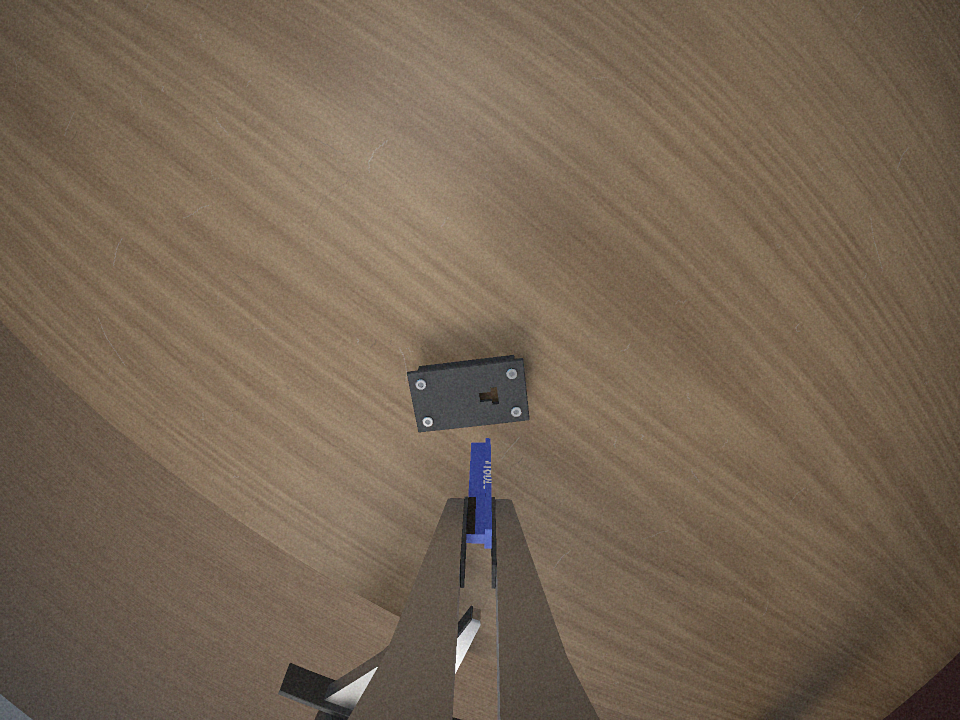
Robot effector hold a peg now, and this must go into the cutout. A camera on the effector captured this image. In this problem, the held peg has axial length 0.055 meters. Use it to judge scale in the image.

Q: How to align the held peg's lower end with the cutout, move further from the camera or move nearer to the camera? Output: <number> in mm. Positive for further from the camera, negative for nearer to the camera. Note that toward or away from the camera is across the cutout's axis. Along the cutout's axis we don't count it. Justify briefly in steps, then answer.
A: Leading end at (480, 446), cutout at (488, 396)
Gap along the axis ≈ 36.7 mm
Pushed straight in, it lands at (481, 406)
Its miss has a component of 9.5 px further from the camera
Scale that way ≈ 2.1 px/mm
Offset = 9.5 / 2.1 = 4.5 mm
So: -4.5
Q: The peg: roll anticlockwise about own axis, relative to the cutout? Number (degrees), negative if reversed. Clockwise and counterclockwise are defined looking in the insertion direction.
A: -8
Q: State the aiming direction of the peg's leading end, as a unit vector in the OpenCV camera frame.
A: [0.01, -0.33, 0.94]
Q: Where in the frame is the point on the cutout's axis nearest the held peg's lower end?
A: (489, 435)
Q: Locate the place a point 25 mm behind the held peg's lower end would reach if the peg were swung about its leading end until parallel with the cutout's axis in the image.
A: (480, 482)
